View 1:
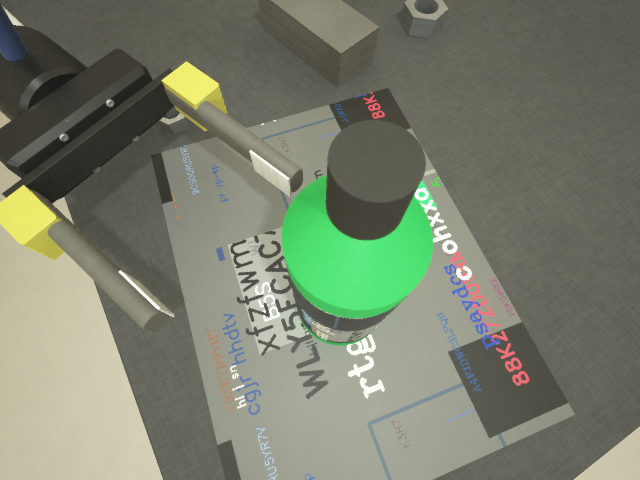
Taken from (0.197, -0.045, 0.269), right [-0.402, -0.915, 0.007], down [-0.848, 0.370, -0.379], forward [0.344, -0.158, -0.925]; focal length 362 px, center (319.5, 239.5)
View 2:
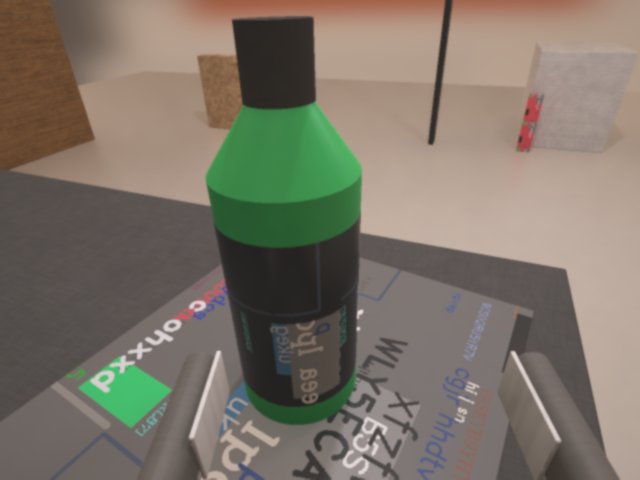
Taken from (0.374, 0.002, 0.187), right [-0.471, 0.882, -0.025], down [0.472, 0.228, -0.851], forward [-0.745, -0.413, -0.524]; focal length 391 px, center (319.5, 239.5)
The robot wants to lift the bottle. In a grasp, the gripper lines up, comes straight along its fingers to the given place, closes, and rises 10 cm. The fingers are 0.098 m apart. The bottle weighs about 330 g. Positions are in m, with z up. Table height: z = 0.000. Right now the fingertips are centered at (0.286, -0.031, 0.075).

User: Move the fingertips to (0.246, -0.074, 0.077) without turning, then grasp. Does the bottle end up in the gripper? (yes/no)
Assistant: yes

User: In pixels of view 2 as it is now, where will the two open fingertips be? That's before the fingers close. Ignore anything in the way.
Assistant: (208, 274) and (414, 273)

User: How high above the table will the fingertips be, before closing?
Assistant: 0.077 m
